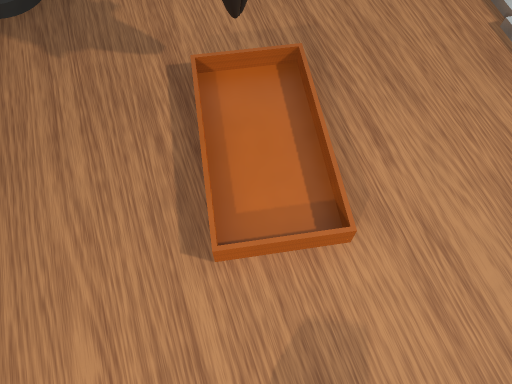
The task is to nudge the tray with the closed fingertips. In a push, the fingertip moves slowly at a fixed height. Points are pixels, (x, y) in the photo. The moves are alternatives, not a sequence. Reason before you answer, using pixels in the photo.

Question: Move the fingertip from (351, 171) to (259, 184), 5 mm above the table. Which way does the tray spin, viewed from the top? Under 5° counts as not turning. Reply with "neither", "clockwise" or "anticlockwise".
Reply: Center of mass: (263, 143)
Looking along the push, its line passes 39 mm left of the center of mass.
Pushing on the left turns it clockwise.
Answer: clockwise

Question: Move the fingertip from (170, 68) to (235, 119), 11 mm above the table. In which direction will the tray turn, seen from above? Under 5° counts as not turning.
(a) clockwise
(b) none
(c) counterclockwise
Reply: Center of mass: (263, 143)
Looking along the push, its line passes 1 mm right of the center of mass.
The fingertip meets that side 53° from head-on, so it slides along it, and the force ends up left of the center of mass.
That turns it clockwise.
Answer: a

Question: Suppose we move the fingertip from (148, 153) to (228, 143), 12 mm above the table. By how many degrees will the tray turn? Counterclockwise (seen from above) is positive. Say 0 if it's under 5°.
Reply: Center of mass: (263, 143)
Looking along the push, its line passes 1 mm left of the center of mass.
That leaves almost no lever to turn it.
Answer: 0
